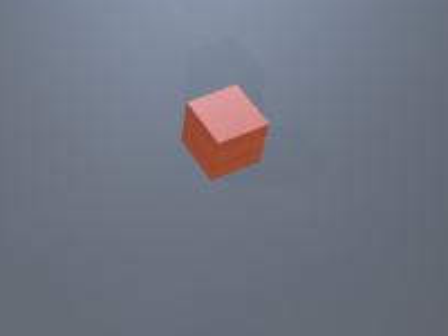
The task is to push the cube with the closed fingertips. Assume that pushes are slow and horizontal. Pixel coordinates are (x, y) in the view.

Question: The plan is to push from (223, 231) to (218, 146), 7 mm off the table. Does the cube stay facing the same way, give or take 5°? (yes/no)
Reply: no
